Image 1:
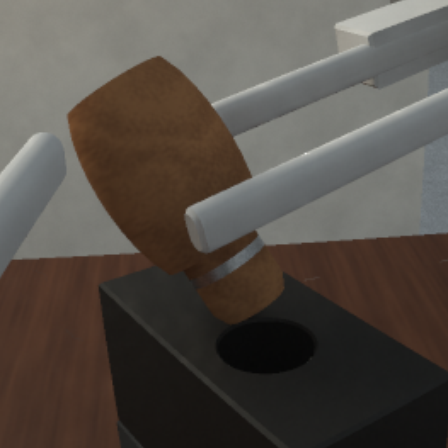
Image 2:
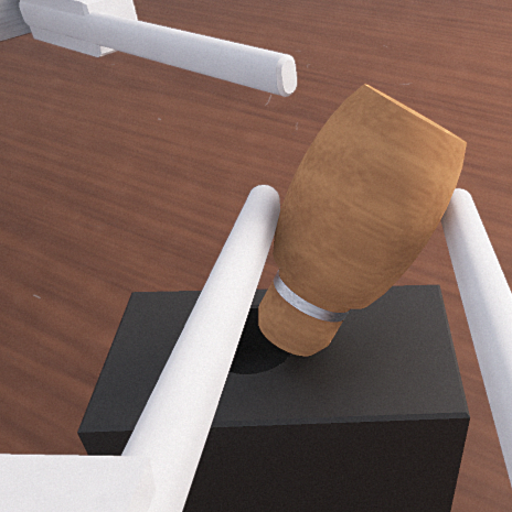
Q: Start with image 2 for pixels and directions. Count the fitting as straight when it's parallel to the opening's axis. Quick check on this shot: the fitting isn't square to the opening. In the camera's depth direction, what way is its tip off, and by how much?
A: Toward the camera, 14°
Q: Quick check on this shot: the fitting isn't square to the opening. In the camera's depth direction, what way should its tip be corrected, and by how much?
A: Away from the camera, 14°
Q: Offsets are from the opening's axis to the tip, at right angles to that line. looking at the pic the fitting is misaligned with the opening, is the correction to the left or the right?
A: to the left
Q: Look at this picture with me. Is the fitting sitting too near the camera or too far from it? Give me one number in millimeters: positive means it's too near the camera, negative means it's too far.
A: +4.9 mm
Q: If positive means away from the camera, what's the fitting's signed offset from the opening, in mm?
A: -4.9 mm
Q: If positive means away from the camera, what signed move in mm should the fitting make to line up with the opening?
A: +4.9 mm
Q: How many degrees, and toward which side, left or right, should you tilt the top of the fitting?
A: 32 degrees, left
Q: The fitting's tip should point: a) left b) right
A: b
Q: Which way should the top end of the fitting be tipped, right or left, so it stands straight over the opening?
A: It should be tipped left.
